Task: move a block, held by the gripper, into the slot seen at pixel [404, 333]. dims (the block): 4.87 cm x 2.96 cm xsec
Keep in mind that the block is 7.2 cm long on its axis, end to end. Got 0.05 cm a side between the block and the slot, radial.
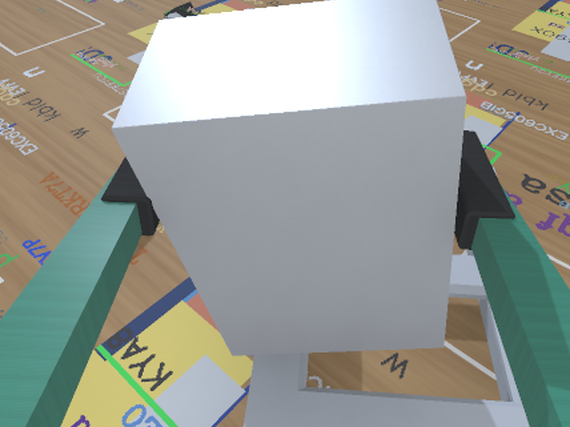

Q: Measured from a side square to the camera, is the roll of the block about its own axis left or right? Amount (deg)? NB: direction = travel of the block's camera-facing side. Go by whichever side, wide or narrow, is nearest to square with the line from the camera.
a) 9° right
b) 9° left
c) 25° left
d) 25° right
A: b
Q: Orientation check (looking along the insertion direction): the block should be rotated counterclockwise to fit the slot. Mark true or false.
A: False
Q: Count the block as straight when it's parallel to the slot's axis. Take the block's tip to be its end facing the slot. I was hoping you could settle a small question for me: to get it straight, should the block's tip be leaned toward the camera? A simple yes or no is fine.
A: Yes
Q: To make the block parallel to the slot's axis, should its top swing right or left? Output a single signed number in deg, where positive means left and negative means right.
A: -8
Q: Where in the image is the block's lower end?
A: (334, 294)
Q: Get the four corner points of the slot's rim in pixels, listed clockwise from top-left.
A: (313, 280), (488, 291), (515, 398), (306, 383)
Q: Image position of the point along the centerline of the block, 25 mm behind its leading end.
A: (323, 234)
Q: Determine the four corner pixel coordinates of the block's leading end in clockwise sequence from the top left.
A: (245, 251), (425, 240), (443, 347), (232, 356)
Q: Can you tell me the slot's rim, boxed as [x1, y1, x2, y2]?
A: [306, 280, 515, 398]
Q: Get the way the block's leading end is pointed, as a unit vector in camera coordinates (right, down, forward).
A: [0.14, 0.71, 0.69]
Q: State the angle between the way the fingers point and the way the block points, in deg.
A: 79
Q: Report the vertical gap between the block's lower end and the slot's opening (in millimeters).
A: 13
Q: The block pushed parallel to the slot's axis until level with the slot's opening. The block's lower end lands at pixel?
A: (331, 324)
